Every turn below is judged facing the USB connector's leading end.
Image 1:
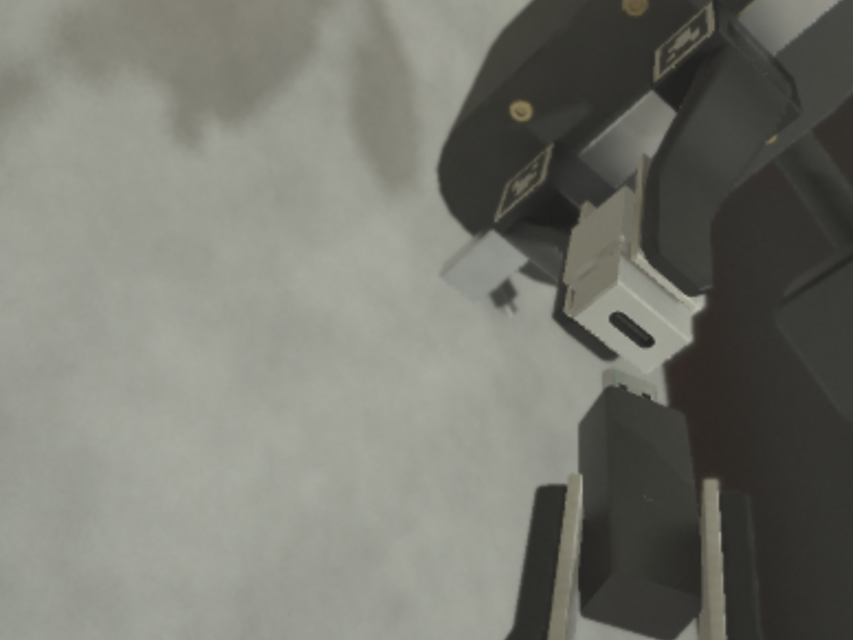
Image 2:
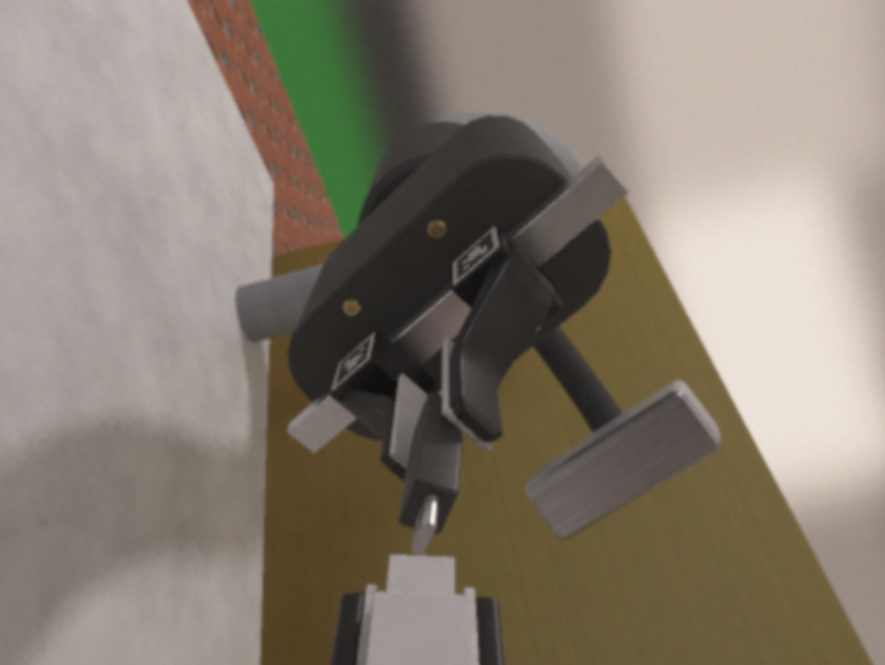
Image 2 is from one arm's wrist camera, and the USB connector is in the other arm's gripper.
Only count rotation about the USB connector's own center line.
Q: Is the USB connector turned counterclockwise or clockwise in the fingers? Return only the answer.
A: counterclockwise
